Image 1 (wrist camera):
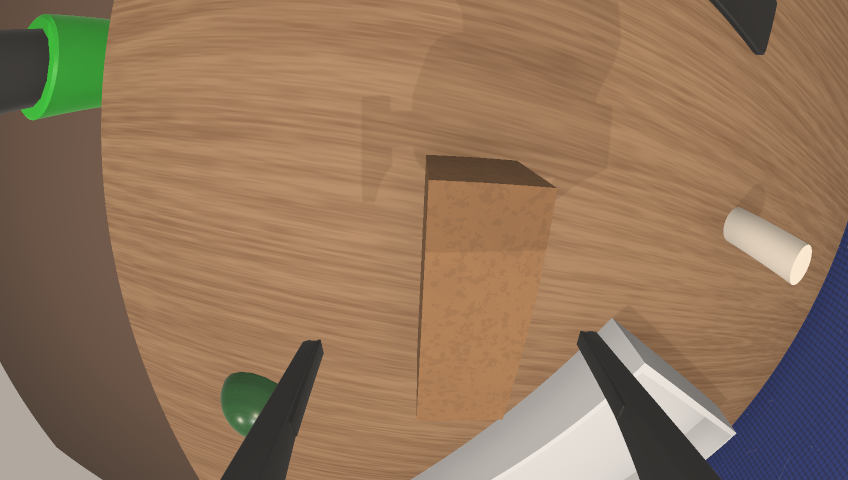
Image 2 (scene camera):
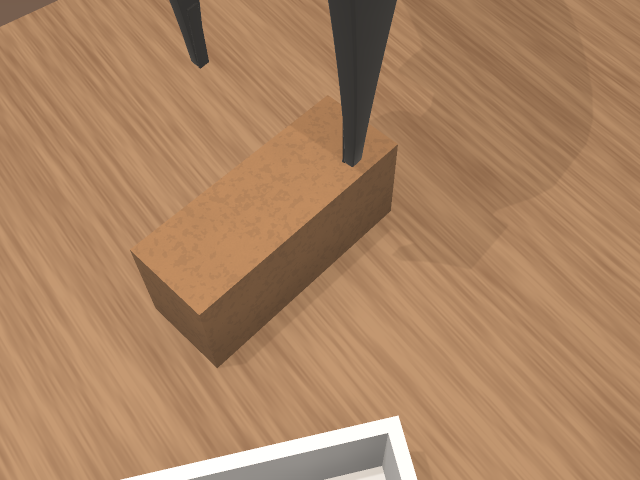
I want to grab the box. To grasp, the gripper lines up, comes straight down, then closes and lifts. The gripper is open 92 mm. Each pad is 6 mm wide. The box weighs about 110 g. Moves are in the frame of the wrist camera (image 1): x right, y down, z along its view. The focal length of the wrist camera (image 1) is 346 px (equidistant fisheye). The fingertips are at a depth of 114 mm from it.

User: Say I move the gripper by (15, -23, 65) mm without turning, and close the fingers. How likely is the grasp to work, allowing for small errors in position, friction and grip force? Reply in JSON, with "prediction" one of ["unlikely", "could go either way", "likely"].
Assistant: {"prediction": "likely"}

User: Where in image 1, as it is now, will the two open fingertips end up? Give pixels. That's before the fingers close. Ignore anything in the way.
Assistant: (385, 267) and (554, 262)
